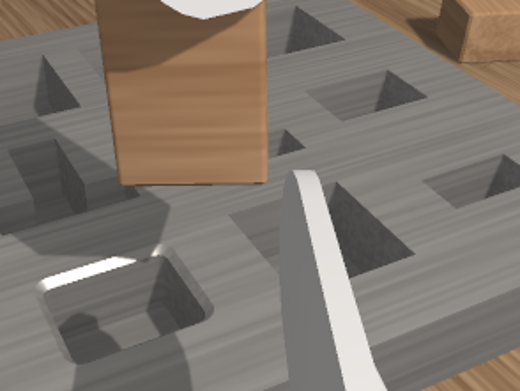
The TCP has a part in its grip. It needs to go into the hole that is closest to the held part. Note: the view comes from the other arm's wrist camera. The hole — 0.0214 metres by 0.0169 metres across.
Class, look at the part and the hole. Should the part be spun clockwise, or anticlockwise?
anticlockwise
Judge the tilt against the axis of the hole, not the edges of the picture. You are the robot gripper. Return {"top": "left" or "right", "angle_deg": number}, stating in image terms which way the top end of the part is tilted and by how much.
{"top": "left", "angle_deg": 3}
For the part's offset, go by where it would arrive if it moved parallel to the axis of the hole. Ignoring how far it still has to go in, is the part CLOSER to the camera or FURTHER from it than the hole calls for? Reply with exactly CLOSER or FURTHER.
FURTHER
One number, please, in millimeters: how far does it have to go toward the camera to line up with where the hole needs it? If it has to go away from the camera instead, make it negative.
+3 mm
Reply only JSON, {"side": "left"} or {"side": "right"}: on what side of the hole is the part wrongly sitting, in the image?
{"side": "right"}
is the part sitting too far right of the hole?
yes
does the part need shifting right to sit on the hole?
no
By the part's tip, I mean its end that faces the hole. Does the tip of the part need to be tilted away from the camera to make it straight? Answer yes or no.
yes
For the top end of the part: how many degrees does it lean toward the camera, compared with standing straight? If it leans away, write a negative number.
-7°
